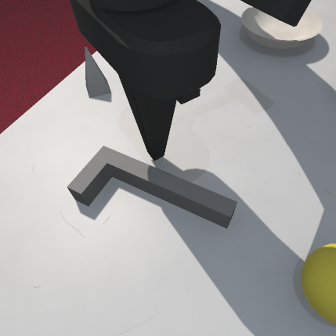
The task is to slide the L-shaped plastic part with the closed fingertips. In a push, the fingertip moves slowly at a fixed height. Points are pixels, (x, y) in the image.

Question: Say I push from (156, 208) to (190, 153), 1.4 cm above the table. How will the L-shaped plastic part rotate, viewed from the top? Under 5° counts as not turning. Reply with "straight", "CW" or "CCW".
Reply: CCW
